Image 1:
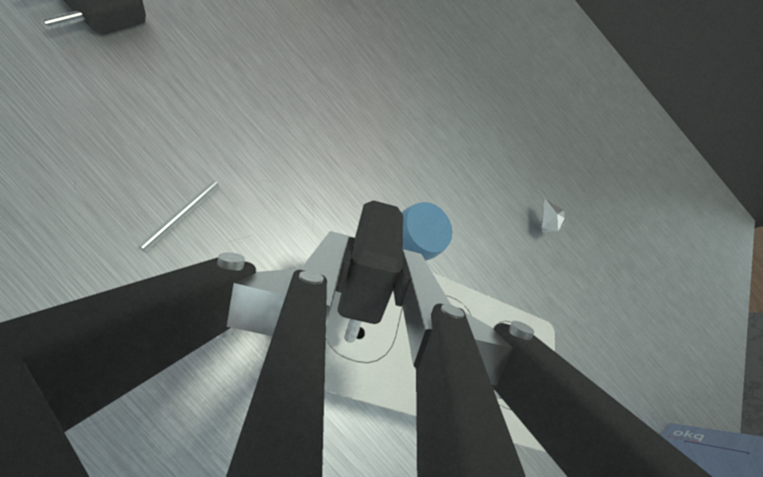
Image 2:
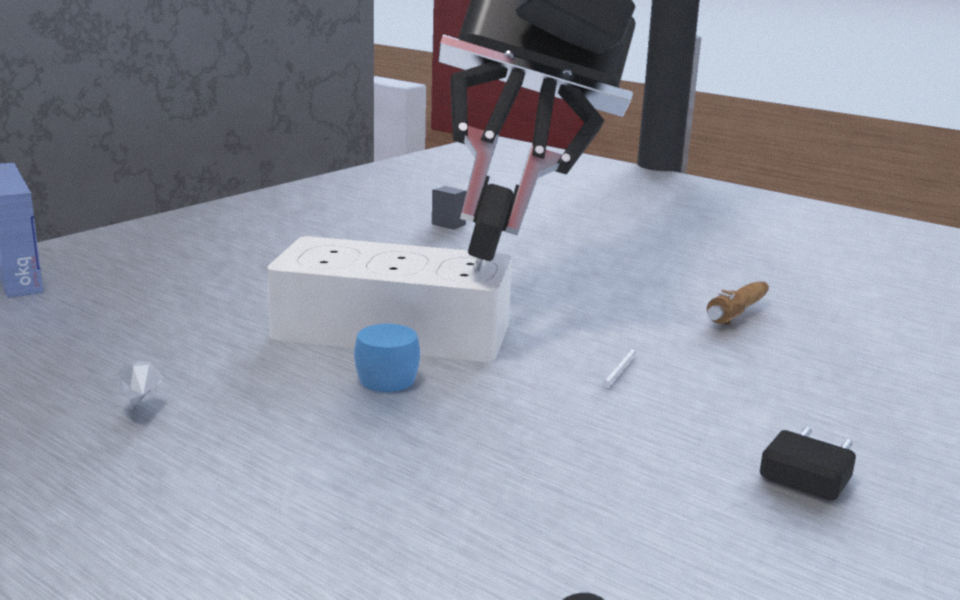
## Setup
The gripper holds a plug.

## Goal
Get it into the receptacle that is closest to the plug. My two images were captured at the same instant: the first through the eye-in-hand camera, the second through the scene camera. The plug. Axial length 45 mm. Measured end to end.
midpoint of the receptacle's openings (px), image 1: [365, 310]
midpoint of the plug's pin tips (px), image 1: [353, 318]
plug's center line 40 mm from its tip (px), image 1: [379, 237]
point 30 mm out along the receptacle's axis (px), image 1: [398, 299]
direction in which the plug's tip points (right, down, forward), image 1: [-0.26, 0.78, 0.57]
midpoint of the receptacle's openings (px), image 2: [467, 269]
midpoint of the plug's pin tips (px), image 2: [480, 257]
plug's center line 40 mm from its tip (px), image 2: [493, 211]
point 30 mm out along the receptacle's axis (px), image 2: [469, 218]
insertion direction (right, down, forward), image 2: [-0.04, 0.93, 0.36]
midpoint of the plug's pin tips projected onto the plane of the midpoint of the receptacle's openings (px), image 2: [479, 267]
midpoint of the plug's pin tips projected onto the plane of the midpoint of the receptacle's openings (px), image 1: [348, 319]

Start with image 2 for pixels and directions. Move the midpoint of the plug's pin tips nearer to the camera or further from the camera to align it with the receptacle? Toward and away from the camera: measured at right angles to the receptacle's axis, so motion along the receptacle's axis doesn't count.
nearer

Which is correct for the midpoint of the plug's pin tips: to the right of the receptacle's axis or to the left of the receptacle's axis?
right

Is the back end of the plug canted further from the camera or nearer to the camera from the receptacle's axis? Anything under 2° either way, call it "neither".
nearer
